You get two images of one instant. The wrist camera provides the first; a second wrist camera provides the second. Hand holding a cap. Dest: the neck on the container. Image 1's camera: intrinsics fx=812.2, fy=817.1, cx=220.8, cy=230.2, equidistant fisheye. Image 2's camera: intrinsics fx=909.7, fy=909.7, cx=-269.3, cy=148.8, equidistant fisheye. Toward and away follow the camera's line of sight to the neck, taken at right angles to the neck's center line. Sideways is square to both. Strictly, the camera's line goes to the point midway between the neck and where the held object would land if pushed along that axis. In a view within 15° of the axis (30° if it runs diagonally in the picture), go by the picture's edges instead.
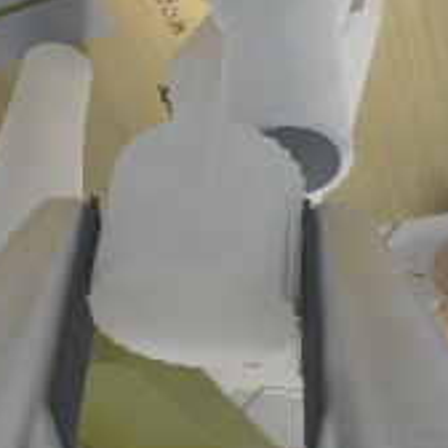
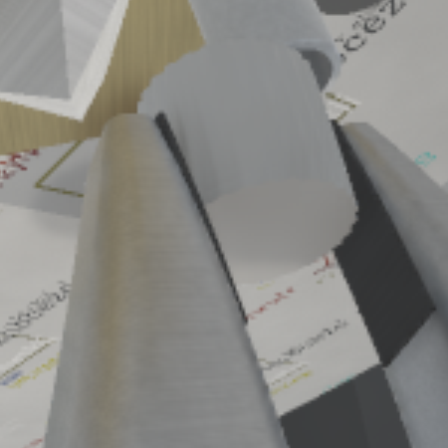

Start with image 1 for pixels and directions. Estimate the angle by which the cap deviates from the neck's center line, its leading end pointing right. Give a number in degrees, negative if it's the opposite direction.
4

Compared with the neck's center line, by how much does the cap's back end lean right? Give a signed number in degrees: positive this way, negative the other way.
-4
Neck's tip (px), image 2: (285, 83)

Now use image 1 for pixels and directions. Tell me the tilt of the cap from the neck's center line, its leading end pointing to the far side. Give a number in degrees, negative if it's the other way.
0
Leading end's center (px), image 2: (226, 102)
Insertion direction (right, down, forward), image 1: [0.02, -0.82, 0.58]

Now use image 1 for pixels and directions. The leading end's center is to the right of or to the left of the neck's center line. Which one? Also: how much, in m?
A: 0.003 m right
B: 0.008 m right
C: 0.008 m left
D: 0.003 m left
C

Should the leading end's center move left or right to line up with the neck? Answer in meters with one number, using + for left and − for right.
-0.008
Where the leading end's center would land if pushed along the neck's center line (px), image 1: (209, 168)
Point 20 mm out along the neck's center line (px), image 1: (292, 343)
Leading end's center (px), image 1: (209, 183)
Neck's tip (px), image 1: (286, 163)
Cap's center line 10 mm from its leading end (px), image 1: (198, 268)
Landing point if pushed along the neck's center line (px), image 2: (220, 86)
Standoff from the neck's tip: 0.002 m

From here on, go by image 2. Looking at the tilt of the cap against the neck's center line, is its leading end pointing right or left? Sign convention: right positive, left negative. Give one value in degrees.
3

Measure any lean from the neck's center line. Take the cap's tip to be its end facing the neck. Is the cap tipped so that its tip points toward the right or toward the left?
Its tip points toward the right.
